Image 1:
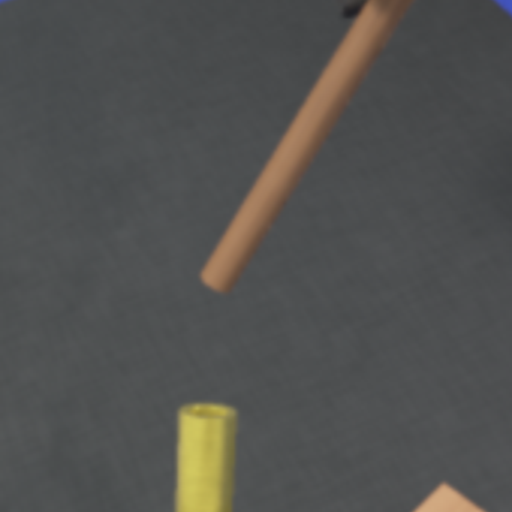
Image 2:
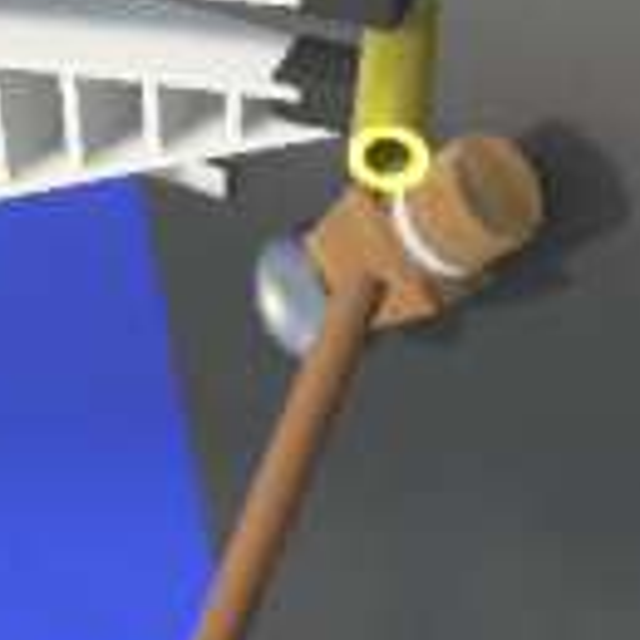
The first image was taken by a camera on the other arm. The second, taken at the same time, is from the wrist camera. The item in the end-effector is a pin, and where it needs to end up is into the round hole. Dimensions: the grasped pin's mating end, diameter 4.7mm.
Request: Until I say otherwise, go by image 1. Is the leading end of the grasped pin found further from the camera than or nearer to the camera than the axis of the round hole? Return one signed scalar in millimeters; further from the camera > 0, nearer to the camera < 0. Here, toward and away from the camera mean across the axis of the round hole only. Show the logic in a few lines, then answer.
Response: Image 1: tip at [216, 282], round hole at [208, 411]
Image 2: tip at [365, 279], round hole at [388, 158]
Let g be the gap along the axis, d the offset away from image 1's camera, and s the offset to the right in image 1
s ≈ 0.4 mm
In image 1 it looks 17.5 mm out along the axis: 0.97 g + 0.26 d = 17.5
In image 2 it looks -1.0 mm across the axis (right is positive): 1.0 d - 0.01 s = -1.0
Solving: g = 18.3 mm, d = -1.0 mm
=> -1.0
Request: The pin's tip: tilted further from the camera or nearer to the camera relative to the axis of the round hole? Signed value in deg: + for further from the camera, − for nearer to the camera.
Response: 16
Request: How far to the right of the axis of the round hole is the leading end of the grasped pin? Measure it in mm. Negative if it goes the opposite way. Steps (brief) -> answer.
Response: Tip at [216, 282], round hole at [208, 411]
Gap along the axis ≈ 18.4 mm
Pushed straight in, it lands at [211, 413]
Its miss has a component of 3.1 px to the right
Scale that way ≈ 7.15 px/mm
Offset = 3.1 / 7.15 = 0.4 mm
=> 0.4
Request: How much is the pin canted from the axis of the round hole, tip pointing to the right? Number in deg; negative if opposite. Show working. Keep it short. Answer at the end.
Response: Tip at [216, 282]
30 mm back along its center line: [329, 98]
If it were straight, that would be at [223, 61]
The difference has a component of 105.0 px to the right
At about 7.77 px/mm, that's 105.0 / 7.77 = 13.5 mm
Its rear end leans asin(13.5 / 30) = 27° that way, so its tip points to the left
=> -27
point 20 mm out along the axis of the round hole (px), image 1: [213, 270]
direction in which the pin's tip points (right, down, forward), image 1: [-0.45, 0.69, 0.57]
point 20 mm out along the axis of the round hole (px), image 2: [374, 288]
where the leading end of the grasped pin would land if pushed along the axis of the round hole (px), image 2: [378, 160]
